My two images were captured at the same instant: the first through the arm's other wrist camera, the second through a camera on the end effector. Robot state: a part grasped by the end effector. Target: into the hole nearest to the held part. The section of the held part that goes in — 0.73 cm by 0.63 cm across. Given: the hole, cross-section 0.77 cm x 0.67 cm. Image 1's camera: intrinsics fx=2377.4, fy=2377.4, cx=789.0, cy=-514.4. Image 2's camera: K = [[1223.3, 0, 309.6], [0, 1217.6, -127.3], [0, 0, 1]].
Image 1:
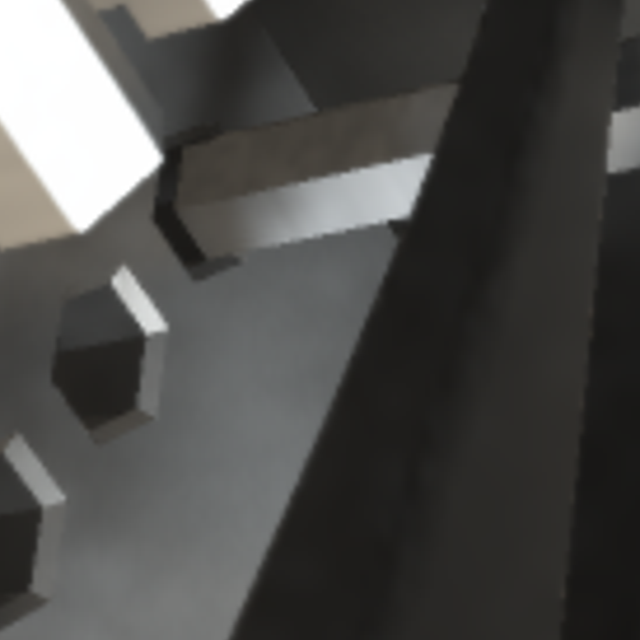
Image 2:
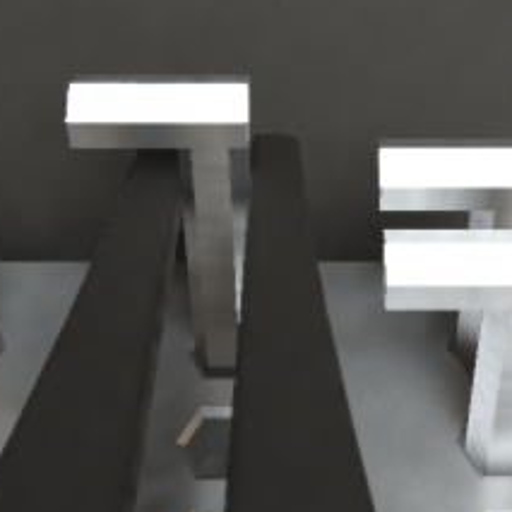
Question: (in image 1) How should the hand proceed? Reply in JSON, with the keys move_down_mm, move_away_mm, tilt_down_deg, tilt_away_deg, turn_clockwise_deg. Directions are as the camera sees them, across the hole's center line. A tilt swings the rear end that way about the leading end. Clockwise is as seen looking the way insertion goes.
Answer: {"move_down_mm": 0.1, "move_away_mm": -0.2, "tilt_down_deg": 0, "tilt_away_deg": 0, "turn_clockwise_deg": 0}
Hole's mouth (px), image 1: (205, 200)
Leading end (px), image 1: (208, 197)
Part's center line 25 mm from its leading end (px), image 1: (582, 112)
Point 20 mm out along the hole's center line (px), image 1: (499, 133)
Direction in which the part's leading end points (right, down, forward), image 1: [-0.89, 0.29, 0.36]
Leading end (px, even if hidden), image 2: (226, 345)
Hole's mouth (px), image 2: (226, 347)
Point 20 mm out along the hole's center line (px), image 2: (218, 235)
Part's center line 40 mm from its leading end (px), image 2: (210, 98)
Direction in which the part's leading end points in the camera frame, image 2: [0.00, 0.82, 0.57]
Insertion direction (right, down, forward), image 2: [0.00, 0.82, 0.57]
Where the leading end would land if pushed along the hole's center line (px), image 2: (226, 345)
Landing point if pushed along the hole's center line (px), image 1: (206, 197)

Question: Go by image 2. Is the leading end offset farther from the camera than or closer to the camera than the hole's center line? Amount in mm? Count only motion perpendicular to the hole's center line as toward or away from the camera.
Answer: Farther, 0.2 mm
